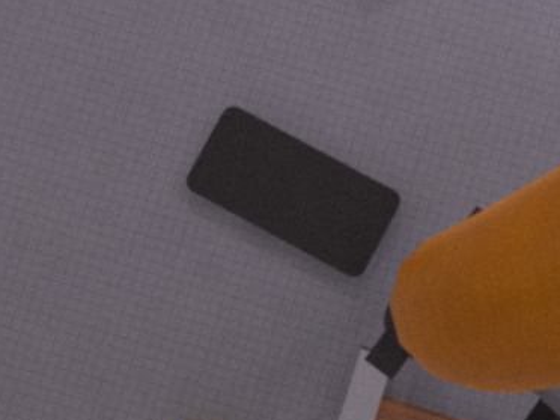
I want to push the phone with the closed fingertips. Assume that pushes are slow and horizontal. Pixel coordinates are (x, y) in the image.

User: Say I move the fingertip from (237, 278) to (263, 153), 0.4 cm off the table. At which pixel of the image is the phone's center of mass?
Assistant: (293, 191)

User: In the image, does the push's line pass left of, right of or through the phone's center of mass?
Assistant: Left of it

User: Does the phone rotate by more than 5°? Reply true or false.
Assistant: true
